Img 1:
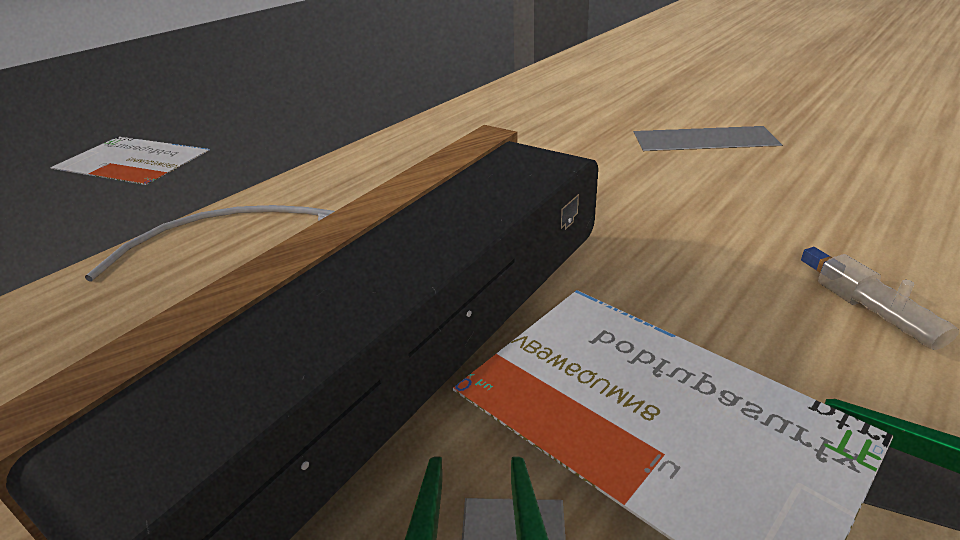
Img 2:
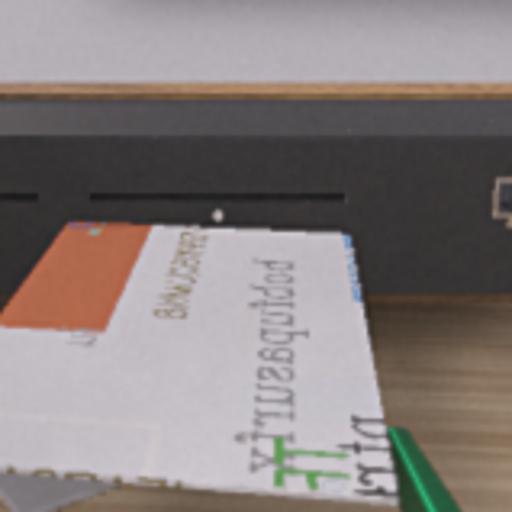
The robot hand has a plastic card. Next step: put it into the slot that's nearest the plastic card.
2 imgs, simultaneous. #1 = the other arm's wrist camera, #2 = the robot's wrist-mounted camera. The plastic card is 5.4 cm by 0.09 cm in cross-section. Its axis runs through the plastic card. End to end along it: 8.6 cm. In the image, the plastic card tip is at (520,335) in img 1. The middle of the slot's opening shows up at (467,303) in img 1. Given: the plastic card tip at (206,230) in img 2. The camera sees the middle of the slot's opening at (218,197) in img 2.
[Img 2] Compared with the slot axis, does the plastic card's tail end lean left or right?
Left
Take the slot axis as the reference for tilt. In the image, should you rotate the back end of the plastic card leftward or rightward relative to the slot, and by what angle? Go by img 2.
Rightward, 8°
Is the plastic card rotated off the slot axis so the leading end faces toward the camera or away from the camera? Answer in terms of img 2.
Away
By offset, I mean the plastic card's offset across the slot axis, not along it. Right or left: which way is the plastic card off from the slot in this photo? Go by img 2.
It's off to the left.
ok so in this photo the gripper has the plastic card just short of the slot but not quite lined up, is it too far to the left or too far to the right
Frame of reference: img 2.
too far to the left
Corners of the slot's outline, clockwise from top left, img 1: (411,352), (514,259), (514,263), (411,356)
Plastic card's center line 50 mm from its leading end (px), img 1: (684,426)
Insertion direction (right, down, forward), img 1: [-0.82, -0.29, 0.50]
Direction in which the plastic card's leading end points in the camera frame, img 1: [-0.72, -0.35, 0.59]
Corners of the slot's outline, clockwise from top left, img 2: (94,194), (342,194), (342,201), (94,201)
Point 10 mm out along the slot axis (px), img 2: (221,211)
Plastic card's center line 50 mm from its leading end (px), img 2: (176,339)
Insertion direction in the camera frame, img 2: [0.00, -0.20, 0.98]
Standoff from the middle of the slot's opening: 21.2 mm
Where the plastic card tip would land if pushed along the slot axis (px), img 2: (200,198)
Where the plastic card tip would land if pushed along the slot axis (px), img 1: (460,310)
